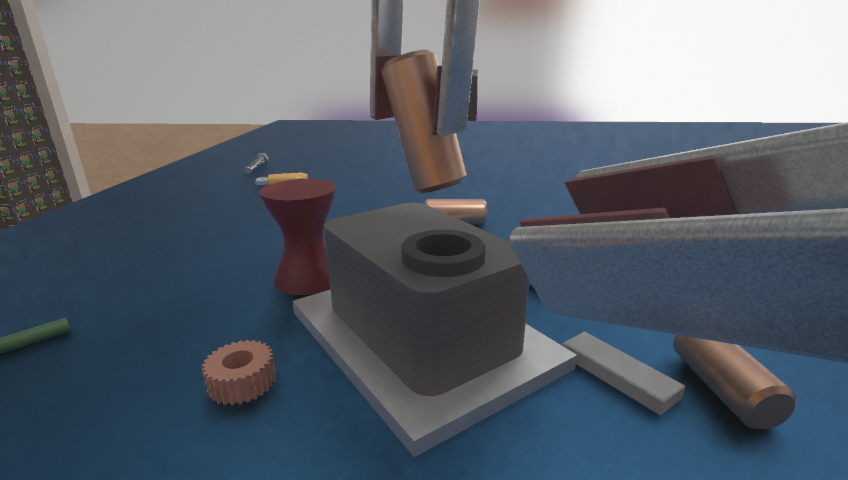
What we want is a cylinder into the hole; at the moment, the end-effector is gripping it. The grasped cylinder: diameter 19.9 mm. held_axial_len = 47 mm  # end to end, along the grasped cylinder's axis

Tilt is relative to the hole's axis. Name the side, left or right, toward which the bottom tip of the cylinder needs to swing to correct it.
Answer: left

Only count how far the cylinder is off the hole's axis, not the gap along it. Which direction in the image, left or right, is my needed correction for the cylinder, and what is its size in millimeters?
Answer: Right, 0.9 mm

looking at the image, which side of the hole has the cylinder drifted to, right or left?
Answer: left

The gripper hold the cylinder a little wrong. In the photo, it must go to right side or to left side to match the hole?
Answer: Right side

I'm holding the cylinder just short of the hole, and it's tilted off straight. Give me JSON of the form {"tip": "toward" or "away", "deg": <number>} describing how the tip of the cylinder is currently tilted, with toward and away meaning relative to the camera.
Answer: {"tip": "toward", "deg": 10.9}

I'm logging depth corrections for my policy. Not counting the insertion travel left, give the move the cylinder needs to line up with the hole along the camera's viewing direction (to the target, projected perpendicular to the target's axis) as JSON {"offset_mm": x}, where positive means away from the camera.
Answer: {"offset_mm": 2.2}

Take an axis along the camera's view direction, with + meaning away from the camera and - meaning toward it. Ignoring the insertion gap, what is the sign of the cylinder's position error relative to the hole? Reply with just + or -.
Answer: -

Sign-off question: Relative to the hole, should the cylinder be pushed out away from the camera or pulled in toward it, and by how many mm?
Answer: Out away from the camera, 2.2 mm
